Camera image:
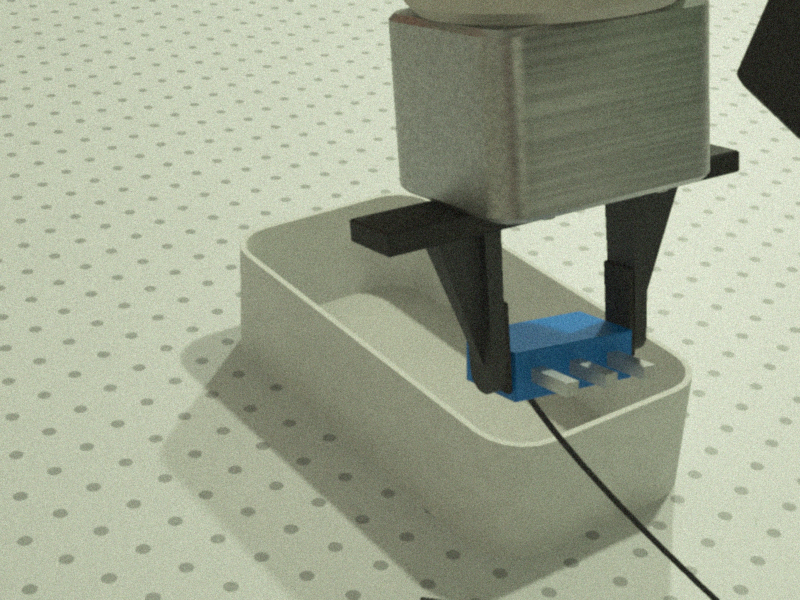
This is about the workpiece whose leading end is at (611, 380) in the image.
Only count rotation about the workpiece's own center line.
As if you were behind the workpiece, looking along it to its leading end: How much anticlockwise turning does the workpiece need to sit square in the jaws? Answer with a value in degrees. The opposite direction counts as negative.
-5
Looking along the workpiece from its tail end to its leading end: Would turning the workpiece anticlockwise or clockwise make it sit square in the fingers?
clockwise
